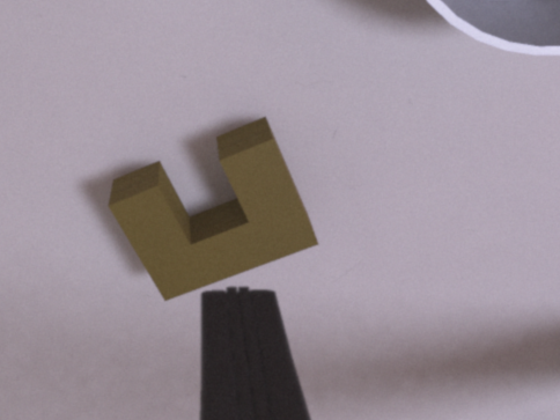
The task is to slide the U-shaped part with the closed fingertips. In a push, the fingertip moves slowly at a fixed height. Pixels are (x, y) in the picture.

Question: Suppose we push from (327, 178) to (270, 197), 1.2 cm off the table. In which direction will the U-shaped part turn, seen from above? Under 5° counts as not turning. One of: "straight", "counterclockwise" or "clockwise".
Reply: straight
